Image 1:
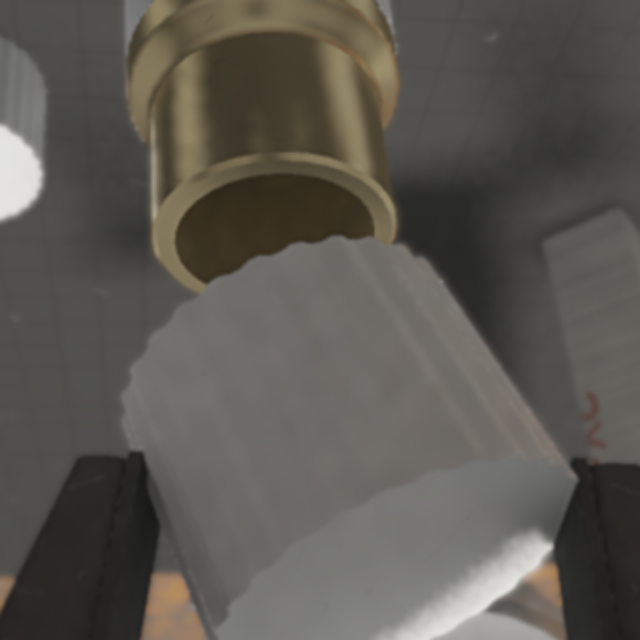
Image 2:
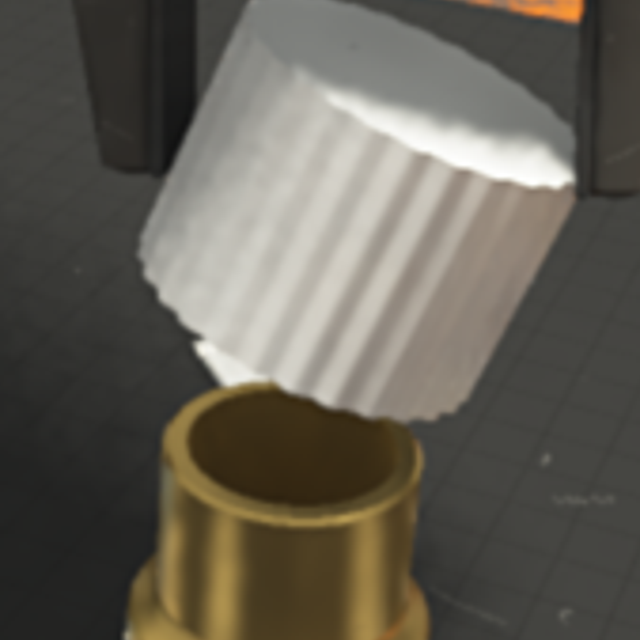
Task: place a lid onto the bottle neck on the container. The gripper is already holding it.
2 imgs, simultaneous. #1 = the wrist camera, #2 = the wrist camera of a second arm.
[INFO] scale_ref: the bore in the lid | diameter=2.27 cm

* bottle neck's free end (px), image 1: (275, 241)
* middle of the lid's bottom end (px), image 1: (288, 371)
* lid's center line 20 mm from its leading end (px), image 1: (396, 575)
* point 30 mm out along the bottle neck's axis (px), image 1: (300, 569)
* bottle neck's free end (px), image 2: (292, 445)
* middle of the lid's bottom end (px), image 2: (306, 311)
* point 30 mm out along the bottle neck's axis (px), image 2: (320, 108)
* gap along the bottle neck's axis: 12.9 mm
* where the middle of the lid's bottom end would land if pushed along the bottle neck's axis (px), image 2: (294, 448)
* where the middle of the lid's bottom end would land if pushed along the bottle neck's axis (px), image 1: (278, 244)
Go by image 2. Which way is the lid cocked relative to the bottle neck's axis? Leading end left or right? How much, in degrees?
left, 20°
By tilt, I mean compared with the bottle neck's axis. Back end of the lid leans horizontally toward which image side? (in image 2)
Right
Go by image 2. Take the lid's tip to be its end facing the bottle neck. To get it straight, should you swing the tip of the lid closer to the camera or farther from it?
farther
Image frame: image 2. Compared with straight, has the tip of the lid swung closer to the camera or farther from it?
closer
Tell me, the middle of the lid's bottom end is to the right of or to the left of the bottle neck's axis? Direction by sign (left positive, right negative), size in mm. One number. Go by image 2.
-0.2
